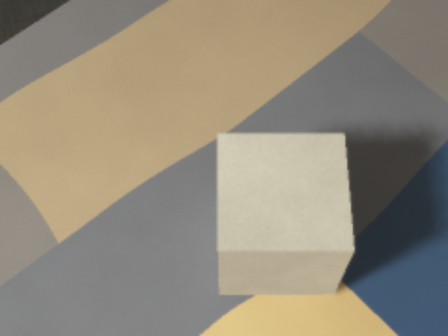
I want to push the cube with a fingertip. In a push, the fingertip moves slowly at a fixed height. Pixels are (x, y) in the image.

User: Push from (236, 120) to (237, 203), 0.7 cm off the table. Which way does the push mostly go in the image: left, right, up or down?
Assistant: down

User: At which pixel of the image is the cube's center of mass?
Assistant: (278, 218)

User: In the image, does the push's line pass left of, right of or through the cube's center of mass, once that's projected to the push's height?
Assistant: Left of it

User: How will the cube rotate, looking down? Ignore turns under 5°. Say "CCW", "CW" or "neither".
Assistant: CCW
